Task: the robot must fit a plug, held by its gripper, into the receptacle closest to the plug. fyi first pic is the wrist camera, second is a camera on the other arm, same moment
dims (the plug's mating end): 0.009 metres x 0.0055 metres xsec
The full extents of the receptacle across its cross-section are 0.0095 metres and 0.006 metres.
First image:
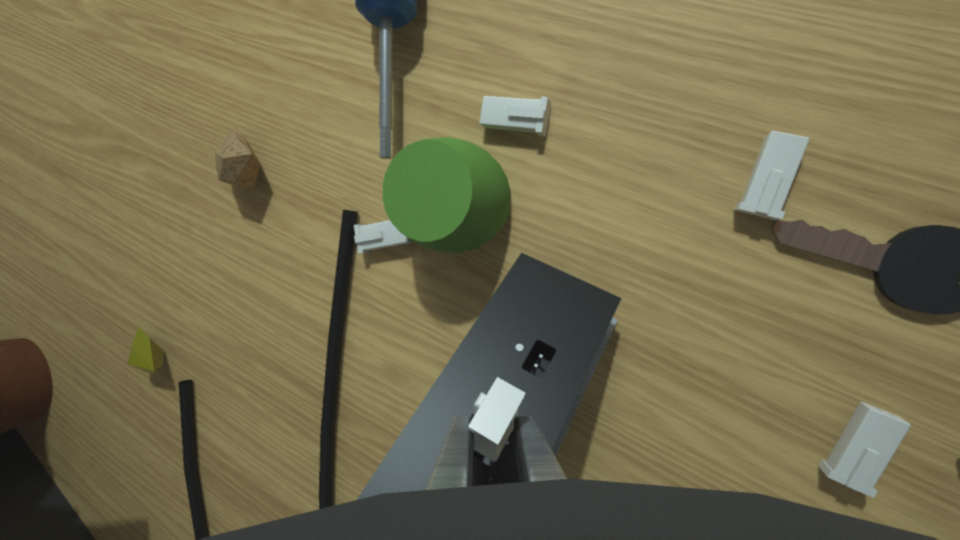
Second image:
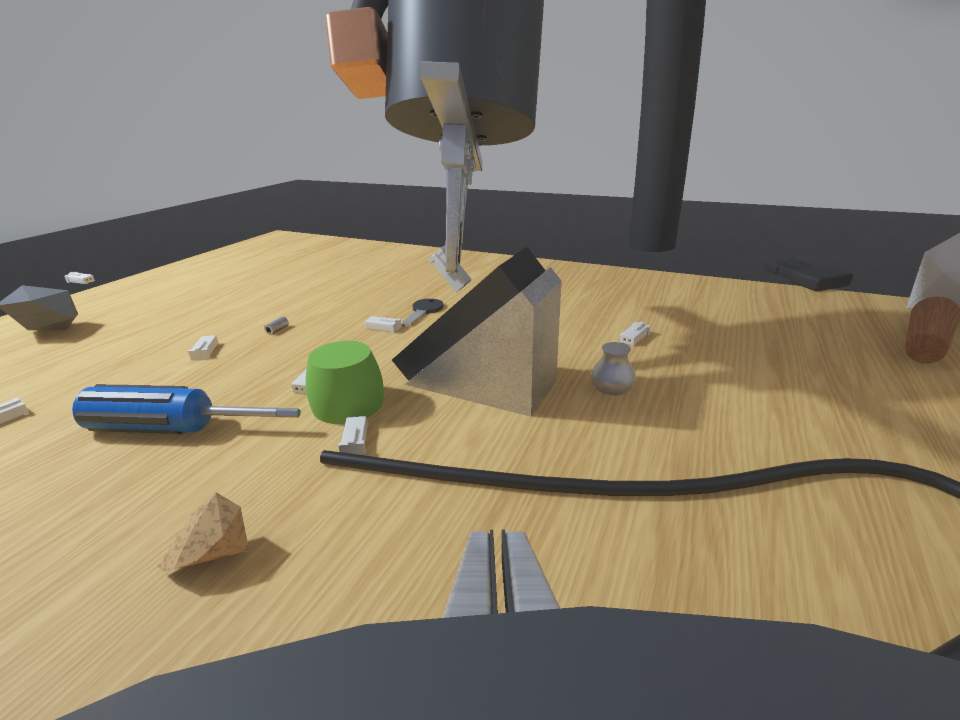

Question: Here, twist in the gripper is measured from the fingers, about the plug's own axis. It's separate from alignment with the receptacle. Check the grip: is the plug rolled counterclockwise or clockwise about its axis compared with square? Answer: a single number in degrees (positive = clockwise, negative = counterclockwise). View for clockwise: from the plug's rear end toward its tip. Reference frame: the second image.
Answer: 30.5
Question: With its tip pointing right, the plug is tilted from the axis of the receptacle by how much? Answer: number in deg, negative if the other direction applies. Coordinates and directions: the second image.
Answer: 0.0
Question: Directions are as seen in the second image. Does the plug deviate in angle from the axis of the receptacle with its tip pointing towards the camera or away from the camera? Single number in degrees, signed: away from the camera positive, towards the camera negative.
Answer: 0.0
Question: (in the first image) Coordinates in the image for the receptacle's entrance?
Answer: [493, 442]
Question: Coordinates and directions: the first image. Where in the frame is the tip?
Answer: [494, 437]
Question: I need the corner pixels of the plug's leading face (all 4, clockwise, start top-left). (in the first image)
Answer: [493, 413], [514, 425], [495, 462], [473, 449]
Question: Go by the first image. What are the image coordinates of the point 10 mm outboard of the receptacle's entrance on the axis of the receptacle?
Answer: [494, 432]
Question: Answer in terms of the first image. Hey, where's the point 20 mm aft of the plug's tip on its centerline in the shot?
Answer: [497, 411]
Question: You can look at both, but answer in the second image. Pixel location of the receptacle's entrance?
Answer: [470, 293]
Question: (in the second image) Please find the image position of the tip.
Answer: [464, 286]
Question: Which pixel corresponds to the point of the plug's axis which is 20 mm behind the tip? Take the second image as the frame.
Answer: [438, 254]
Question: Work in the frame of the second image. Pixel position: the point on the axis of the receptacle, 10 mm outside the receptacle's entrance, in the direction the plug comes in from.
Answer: [457, 277]
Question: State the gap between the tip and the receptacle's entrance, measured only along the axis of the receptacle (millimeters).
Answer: 5 mm
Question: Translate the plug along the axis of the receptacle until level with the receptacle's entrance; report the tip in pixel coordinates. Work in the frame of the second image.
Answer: [470, 293]
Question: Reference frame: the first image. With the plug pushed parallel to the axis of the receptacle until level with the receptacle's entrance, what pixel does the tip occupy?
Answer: [493, 442]
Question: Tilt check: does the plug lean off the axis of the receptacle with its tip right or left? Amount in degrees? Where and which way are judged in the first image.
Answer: 0.0 degrees
